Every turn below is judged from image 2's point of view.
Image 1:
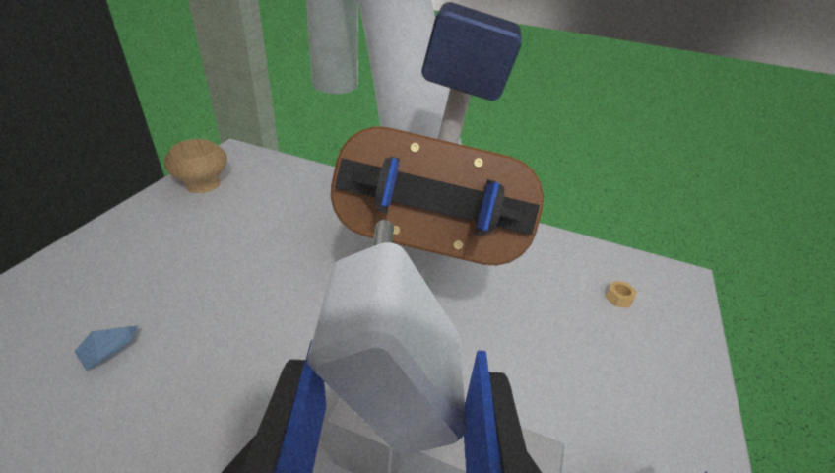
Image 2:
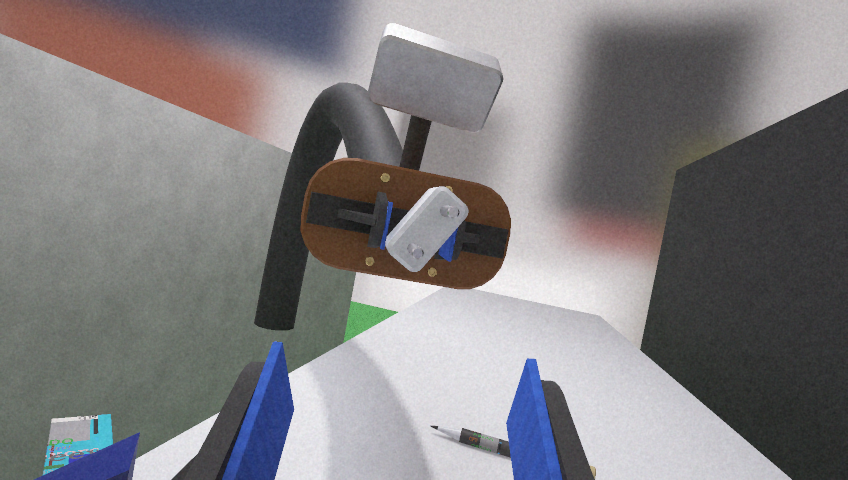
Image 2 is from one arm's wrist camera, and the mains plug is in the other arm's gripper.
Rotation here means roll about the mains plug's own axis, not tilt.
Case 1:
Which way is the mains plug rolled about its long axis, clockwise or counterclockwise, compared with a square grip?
Clockwise

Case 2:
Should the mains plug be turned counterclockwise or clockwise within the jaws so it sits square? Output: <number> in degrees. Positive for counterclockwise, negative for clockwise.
30.5
